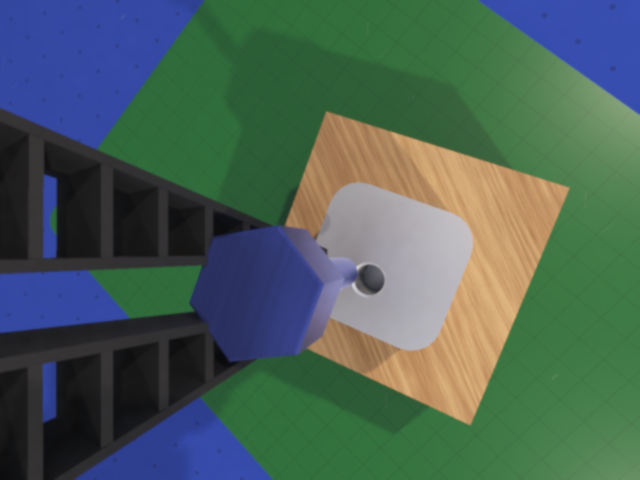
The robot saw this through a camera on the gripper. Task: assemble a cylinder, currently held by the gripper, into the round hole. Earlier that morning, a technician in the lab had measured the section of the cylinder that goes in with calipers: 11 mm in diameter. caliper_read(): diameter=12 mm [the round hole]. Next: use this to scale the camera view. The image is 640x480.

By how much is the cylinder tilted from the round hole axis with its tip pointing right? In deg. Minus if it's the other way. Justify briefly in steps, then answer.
Tip at x=342, y=272
50 mm back along its center line: x=299, y=283
If it were straight, that would be at x=297, y=284
The difference has a component of 1.3 px right
At about 3.84 px/mm, that's 1.3 / 3.84 = 0.3 mm
Its tail end leans asin(0.3 / 50) = 0° that way
Answer: 0
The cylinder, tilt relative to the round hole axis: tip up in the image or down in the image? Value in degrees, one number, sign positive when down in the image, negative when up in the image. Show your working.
Tip at x=342, y=272
50 mm back along its center line: x=299, y=283
If it were straight, that would be at x=297, y=284
The difference has a component of 1.5 px up in the image
At about 4.05 px/mm, that's 1.5 / 4.05 = 0.4 mm
Its tail end leans asin(0.4 / 50) = 0° that way
Answer: 0
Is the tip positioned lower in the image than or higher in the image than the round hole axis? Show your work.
Tip at x=342, y=272, round hole at x=368, y=280
Gap along the axis ≈ 17.5 mm
Pushed straight in, it lands at x=351, y=269
Its miss has a component of 9.9 px up in the image
Scale that way ≈ 2.55 px/mm
Offset = 9.9 / 2.55 = 3.9 mm
Answer: Higher
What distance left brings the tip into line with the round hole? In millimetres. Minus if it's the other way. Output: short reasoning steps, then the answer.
Tip at x=342, y=272, round hole at x=368, y=280
Gap along the axis ≈ 17.5 mm
Pushed straight in, it lands at x=351, y=269
Its miss has a component of 16.8 px left
Scale that way ≈ 2.52 px/mm
Offset = 16.8 / 2.52 = 6.7 mm
Answer: -6.7
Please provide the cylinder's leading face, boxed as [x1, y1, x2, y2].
[327, 257, 357, 287]
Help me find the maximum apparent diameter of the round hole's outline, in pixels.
31 px
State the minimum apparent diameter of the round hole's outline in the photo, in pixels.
30 px
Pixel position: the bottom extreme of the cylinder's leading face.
x=342, y=287
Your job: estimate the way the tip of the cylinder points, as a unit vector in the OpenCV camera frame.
[0.26, 0.02, 0.97]
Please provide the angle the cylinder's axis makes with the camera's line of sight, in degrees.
13 degrees
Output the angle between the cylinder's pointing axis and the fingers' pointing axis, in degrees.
27 degrees
